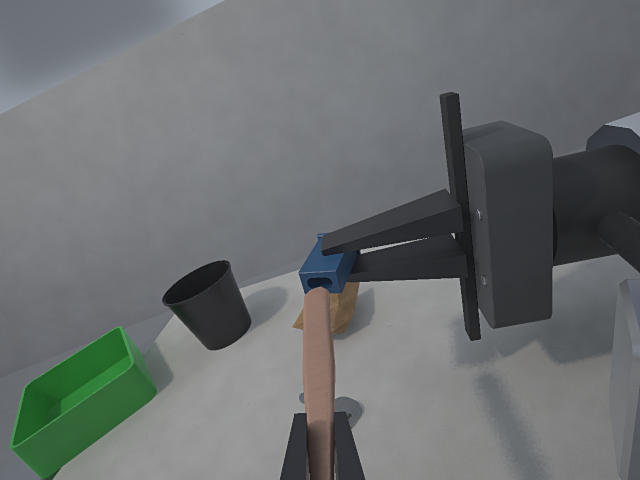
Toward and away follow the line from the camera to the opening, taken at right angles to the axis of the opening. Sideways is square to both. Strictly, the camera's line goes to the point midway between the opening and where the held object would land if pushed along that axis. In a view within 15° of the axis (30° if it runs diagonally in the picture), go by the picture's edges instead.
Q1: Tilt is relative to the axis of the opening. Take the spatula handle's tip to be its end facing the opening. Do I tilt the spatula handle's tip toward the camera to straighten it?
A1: Yes.
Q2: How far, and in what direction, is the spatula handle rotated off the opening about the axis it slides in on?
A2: 7 degrees counterclockwise
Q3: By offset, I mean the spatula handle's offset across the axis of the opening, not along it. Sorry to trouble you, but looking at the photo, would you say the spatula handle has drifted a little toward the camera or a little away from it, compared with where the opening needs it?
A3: toward
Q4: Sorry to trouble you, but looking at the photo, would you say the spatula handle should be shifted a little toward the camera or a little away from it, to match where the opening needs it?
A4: away
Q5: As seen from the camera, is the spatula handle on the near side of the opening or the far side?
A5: near
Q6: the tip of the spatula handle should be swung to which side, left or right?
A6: right
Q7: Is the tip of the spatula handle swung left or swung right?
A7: It's swung left.
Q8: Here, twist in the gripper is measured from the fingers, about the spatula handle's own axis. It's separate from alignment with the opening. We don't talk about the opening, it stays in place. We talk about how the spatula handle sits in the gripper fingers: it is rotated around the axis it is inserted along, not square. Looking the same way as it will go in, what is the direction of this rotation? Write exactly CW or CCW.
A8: CCW
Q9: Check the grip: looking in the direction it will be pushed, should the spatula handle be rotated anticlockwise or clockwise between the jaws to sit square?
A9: It should be rotated clockwise between the jaws.
